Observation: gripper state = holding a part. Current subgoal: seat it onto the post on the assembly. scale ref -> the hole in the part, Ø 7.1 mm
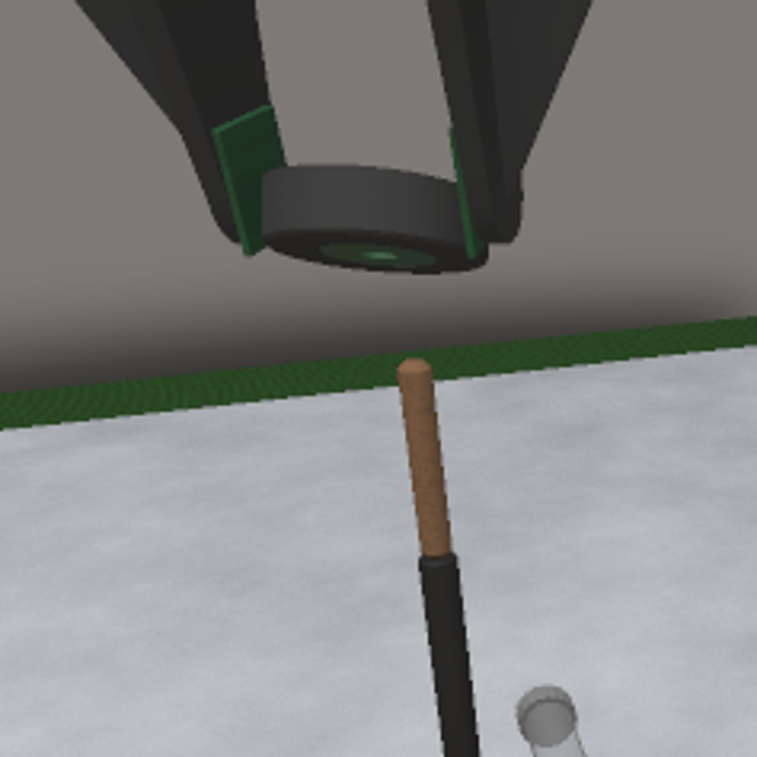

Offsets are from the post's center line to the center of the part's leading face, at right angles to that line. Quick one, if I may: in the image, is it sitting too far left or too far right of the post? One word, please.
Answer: left
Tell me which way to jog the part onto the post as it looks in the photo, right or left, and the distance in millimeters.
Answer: Right, 4.0 millimeters
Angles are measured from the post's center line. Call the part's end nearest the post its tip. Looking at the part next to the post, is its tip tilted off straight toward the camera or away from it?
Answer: Its tip is tilted off toward the camera.
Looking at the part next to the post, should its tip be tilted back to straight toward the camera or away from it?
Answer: Its tip should be tilted back away from the camera.
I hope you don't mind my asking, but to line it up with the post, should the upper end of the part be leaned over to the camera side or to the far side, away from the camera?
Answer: Camera side
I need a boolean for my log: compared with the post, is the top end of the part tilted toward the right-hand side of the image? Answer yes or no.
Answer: yes
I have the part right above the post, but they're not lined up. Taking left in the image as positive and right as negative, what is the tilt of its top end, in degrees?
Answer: -8.0°
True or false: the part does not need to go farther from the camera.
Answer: True
